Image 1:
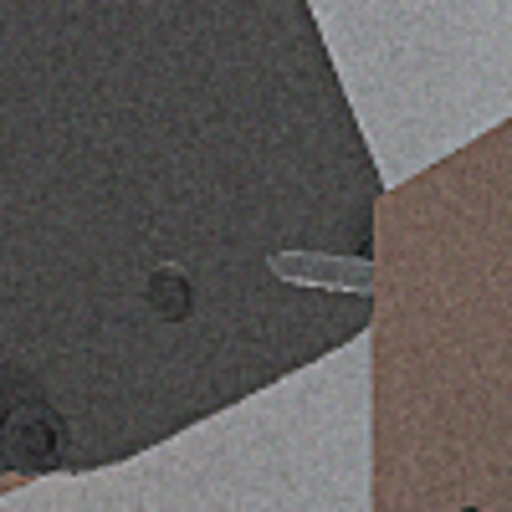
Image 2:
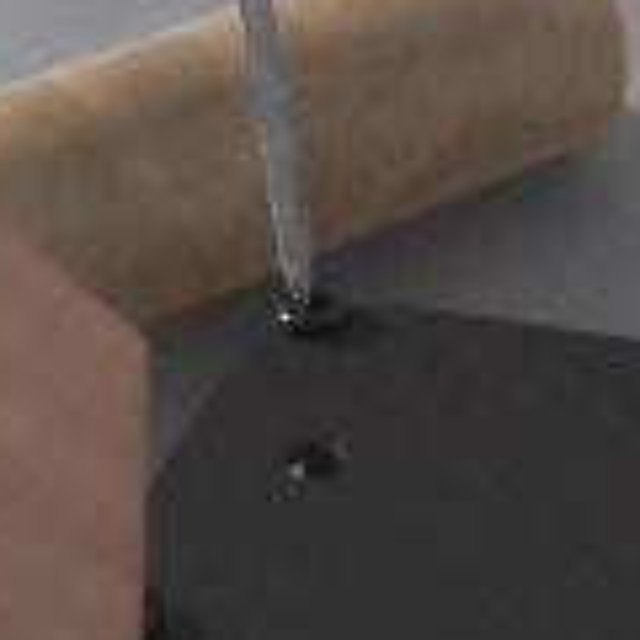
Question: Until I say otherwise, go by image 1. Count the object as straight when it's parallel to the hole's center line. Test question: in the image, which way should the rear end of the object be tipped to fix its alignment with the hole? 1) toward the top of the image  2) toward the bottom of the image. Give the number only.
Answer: 1

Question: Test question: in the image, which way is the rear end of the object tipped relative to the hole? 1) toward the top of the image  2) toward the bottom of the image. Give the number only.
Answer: 2

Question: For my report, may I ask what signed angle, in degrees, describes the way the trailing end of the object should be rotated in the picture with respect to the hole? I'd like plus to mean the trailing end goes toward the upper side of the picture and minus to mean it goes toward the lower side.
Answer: +11.8°

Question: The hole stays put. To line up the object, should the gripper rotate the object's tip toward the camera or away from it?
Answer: Rotate the tip 9.7° toward the camera.
